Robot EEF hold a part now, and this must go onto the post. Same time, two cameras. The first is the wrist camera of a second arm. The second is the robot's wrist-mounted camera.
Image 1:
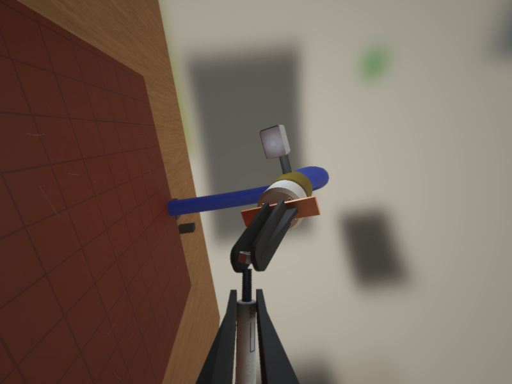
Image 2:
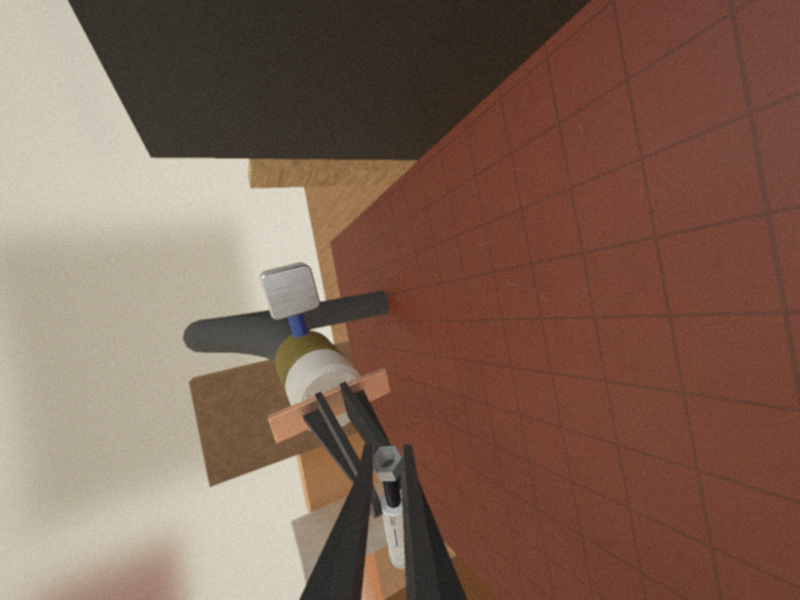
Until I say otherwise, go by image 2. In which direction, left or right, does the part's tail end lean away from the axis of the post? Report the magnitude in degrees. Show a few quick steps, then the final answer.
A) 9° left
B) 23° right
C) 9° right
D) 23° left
Leading end at (389, 467)
10 mm back along its center line: (383, 454)
If it were straight, that would be at (387, 454)
The difference has a component of 3.4 px left
At about 2.25 px/mm, that's 3.4 / 2.25 = 1.5 mm
Its tail end leans asin(1.5 / 10) = 9° that way, so its leading end points right
Answer: A
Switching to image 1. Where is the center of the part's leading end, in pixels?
(246, 262)
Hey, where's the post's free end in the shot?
(247, 269)
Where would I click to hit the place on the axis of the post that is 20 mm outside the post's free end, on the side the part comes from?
(247, 242)
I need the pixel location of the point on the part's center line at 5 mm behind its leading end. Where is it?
(247, 255)
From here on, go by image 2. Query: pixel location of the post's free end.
(389, 474)
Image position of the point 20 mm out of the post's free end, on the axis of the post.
(385, 446)
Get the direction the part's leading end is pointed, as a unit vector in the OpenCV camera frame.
[0.23, 0.84, 0.49]
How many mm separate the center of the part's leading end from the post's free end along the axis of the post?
4.9 mm
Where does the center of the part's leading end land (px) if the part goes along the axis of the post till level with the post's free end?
(390, 474)
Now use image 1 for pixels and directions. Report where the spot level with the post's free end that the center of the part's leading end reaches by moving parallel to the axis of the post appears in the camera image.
(246, 269)
